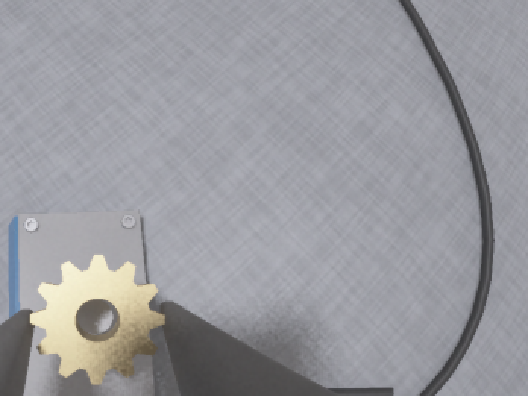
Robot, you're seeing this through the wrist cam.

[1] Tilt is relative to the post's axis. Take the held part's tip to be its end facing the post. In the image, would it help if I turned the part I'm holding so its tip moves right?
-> No
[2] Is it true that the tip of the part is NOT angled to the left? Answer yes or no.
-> yes
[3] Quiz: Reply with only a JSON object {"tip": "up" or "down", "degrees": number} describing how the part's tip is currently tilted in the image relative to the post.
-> {"tip": "up", "degrees": 8.1}
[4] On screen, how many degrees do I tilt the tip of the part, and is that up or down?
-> 8.1°, down
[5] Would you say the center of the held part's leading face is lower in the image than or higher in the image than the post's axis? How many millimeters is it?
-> 1 mm lower
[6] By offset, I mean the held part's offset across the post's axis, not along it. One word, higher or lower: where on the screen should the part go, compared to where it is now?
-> higher
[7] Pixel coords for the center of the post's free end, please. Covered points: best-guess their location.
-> [94, 316]
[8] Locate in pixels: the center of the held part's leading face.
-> [97, 315]
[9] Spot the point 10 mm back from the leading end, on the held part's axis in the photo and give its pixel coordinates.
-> [97, 318]
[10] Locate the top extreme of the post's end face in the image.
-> [94, 299]
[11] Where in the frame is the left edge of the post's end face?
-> [77, 316]
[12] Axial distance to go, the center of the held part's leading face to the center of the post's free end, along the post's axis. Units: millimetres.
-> Can't tell exactly when looking along the axis: roughly 0 to 19 mm. A side view would settle it.
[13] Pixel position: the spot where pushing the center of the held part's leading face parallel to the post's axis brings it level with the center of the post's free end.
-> [93, 318]
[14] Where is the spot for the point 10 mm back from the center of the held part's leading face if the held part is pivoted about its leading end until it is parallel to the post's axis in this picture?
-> [100, 313]
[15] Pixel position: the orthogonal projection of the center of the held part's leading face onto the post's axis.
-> [99, 313]
